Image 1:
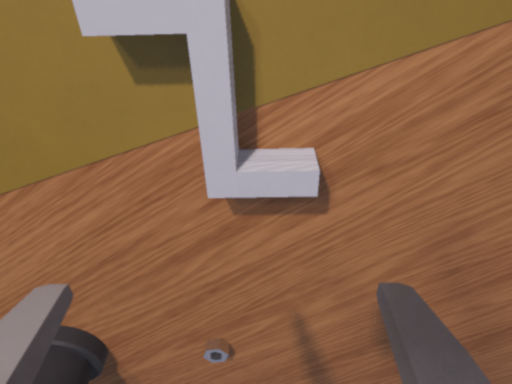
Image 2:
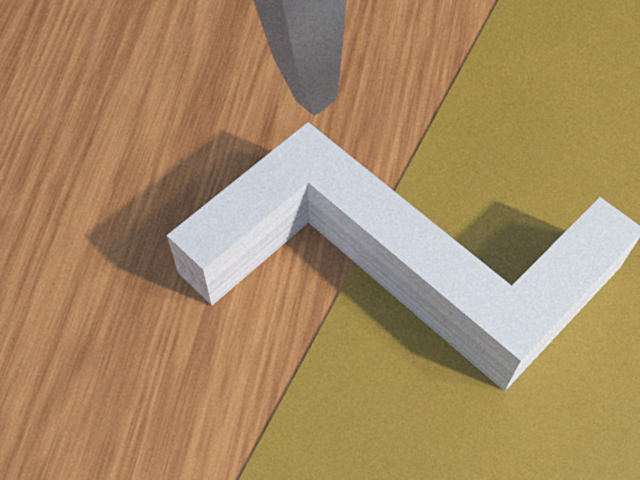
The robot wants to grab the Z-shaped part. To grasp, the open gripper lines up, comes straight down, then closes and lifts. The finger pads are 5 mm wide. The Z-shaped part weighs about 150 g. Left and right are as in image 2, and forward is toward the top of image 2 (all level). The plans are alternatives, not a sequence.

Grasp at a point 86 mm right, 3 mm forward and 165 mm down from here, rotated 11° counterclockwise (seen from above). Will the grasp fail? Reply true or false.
true

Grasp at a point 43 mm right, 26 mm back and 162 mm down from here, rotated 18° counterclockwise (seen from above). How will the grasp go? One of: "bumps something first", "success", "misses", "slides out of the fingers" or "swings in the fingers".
bumps something first

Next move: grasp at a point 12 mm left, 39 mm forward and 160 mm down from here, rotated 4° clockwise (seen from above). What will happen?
It's held firmly, and lifts cleanly.

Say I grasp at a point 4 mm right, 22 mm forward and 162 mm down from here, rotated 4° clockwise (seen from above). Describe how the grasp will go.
It's held firmly, and lifts cleanly.

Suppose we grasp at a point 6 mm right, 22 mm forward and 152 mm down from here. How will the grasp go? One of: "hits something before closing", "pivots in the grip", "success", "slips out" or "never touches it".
success

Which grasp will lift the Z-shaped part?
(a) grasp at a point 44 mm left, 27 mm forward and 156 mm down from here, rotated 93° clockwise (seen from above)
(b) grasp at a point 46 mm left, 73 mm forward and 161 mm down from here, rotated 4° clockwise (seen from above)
(a)

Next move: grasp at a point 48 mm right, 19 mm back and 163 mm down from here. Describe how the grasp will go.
A finger hits the Z-shaped part on the way in.
